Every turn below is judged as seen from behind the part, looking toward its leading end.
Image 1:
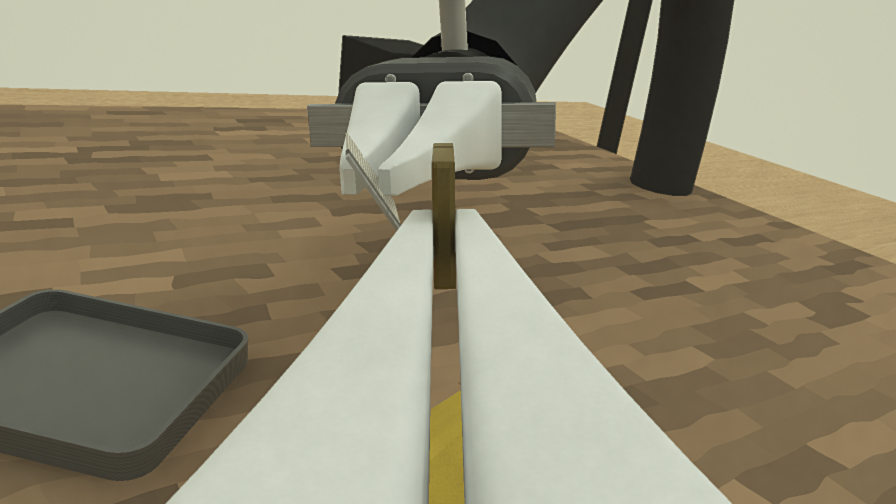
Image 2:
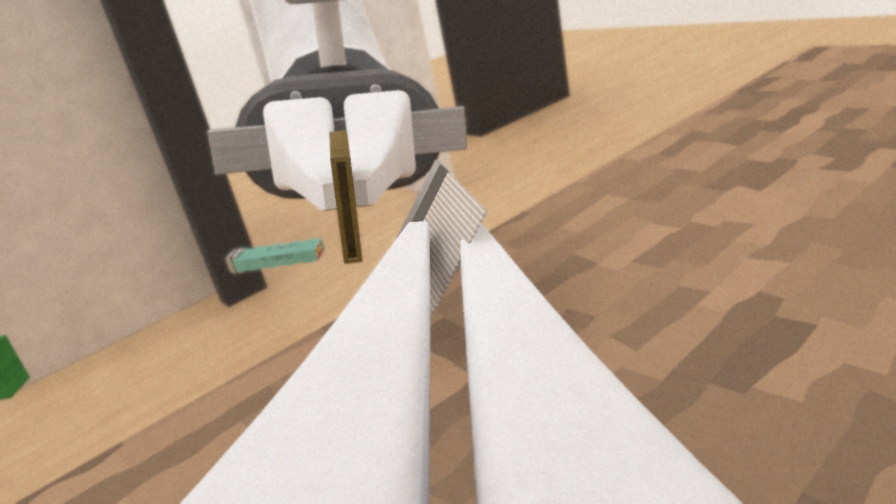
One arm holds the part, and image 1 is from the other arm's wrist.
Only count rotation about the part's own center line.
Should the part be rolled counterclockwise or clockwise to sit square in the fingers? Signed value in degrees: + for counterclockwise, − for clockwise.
30
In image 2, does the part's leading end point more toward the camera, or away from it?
away
